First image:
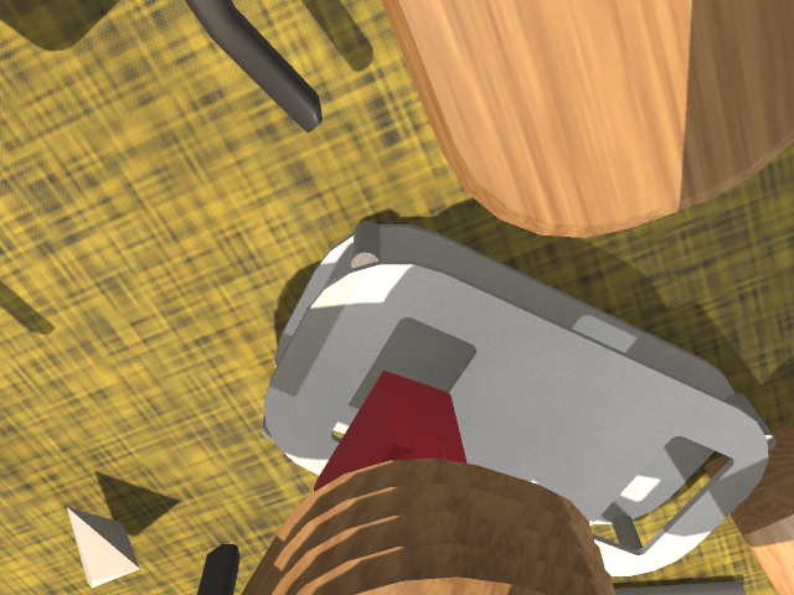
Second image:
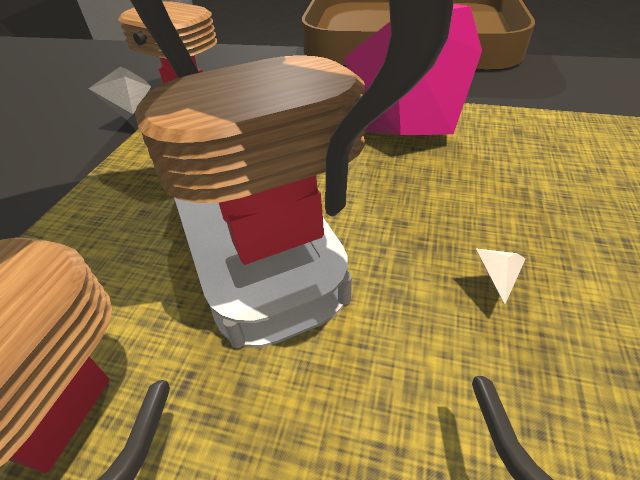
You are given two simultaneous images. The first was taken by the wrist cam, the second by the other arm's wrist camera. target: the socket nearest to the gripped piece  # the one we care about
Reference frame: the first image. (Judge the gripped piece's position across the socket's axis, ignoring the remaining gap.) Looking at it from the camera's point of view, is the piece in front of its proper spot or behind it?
behind
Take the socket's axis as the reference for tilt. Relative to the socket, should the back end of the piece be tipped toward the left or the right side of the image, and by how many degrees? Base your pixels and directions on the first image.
Toward the left side, 4 degrees
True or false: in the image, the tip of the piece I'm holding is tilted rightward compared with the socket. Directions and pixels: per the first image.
False
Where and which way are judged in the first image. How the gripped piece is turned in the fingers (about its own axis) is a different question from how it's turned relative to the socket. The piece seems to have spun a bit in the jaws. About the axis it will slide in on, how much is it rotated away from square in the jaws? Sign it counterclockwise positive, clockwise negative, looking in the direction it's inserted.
-28°
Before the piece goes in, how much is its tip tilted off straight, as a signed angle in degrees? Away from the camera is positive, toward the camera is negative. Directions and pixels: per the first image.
-2°
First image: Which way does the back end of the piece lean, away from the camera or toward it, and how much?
Away from the camera, 2 degrees.
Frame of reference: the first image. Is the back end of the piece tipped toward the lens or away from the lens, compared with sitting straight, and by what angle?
Away from the lens, 2°
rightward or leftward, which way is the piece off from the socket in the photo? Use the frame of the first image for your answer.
leftward
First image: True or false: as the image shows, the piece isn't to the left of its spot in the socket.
False
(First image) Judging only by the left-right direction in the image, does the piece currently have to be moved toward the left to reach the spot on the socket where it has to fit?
No
